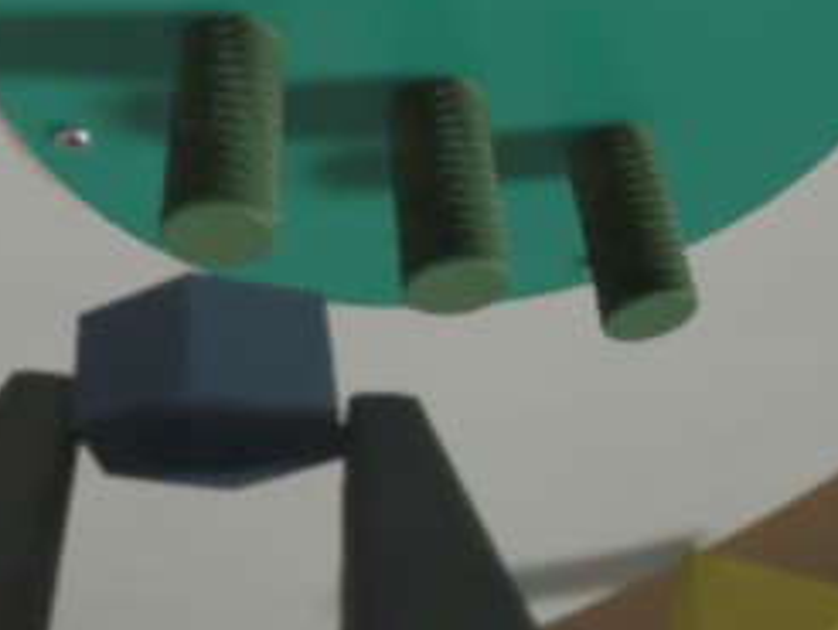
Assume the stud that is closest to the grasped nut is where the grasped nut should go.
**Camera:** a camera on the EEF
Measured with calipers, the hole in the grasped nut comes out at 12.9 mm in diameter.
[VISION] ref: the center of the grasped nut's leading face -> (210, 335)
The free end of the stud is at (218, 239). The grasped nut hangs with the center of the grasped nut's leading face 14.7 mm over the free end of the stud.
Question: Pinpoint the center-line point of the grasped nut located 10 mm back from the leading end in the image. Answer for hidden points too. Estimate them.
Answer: (213, 444)
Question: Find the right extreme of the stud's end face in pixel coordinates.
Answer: (279, 242)
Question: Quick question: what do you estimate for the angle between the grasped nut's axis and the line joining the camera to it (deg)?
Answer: 62°
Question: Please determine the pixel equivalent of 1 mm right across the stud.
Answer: 10.6
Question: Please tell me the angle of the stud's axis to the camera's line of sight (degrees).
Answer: 57°
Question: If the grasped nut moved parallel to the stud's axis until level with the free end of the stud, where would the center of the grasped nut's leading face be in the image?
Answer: (220, 194)
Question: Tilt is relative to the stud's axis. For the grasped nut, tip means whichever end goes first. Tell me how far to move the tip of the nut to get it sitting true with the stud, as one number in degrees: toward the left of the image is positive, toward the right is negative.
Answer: -5°
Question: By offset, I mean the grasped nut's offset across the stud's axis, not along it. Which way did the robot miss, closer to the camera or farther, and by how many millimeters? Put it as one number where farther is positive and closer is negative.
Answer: -8 mm
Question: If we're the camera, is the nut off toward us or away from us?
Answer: toward us
